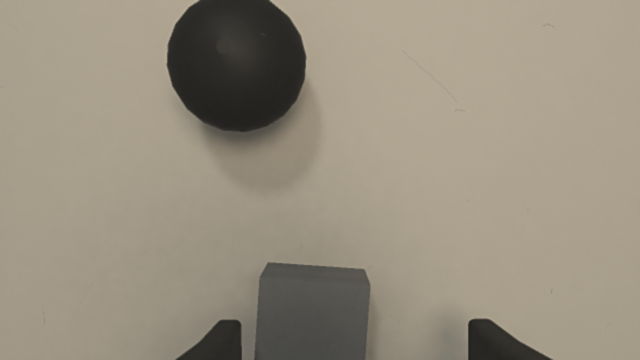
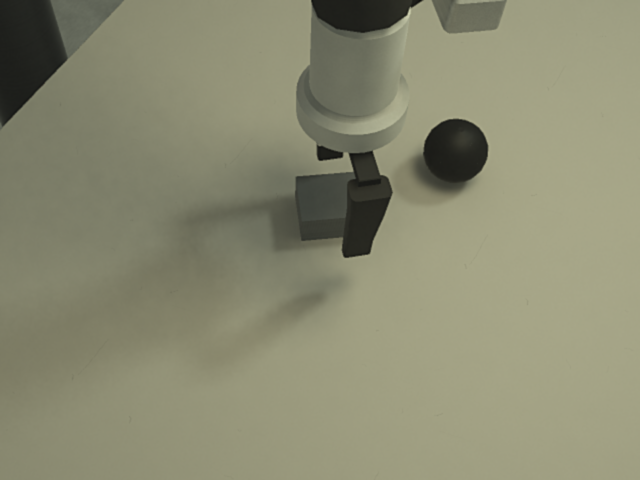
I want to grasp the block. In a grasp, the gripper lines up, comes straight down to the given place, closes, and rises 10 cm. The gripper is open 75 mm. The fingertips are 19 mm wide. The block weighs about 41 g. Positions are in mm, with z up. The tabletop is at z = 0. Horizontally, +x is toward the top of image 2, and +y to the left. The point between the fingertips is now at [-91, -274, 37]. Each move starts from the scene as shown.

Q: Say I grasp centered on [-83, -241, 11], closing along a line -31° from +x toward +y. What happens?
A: It slips out as the fingers close.

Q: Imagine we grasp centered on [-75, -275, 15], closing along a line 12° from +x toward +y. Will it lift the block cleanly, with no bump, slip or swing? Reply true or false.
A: true

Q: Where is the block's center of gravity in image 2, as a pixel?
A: [330, 205]
